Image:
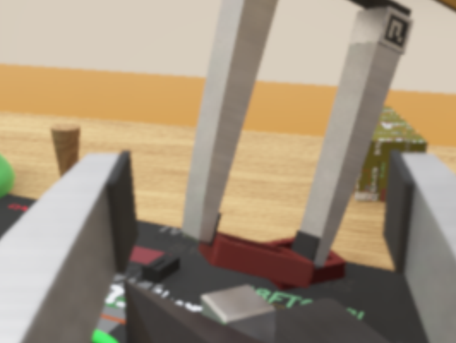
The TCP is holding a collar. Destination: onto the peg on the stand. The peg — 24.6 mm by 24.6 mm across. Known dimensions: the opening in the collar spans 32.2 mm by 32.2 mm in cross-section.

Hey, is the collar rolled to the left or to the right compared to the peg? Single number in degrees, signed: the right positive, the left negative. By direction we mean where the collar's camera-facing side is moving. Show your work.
Across its leading end, its midline runs from (203, 256) to (295, 279)
Matched to the peg, that would run from (208, 260) to (289, 276)
So it's rolled about 19° to the left
Answer: -19
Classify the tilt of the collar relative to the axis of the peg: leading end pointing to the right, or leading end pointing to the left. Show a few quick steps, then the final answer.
Leading end at (250, 268)
10 mm back along its center line: (256, 246)
If it were straight, that would be at (251, 248)
The difference has a component of 5.3 px to the right
At about 2.25 px/mm, that's 5.3 / 2.25 = 2.4 mm
Its top leans asin(2.4 / 10) = 14° that way, so its leading end points to the left
Answer: left
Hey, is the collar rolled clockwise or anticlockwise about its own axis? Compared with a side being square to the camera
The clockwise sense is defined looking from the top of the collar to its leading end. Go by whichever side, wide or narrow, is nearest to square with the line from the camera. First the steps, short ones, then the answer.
Across its leading end, its midline runs from (203, 256) to (295, 279)
Square to the camera, that would run from (203, 255) to (297, 281)
So it's rolled about 14° anticlockwise
Answer: anticlockwise
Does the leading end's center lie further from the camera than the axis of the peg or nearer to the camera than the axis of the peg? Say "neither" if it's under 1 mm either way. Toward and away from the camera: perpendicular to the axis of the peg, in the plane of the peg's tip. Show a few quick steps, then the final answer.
Leading end at (250, 268), peg at (238, 300)
Gap along the axis ≈ 12.0 mm
Pushed straight on, it lands at (249, 292)
Its miss has a component of 8.3 px further from the camera
Scale that way ≈ 1.08 px/mm
Offset = 8.3 / 1.08 = 7.7 mm
Answer: further
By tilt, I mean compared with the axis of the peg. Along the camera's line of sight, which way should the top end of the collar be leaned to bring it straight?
Toward the camera
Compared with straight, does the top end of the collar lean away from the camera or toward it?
away
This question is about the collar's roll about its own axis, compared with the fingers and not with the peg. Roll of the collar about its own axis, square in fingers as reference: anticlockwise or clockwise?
clockwise
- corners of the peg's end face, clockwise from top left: (205, 294), (248, 284), (271, 306), (226, 316)
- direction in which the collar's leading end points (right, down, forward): [-0.27, 0.96, 0.03]
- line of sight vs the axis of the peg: 61°
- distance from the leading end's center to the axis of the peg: 9.2 mm
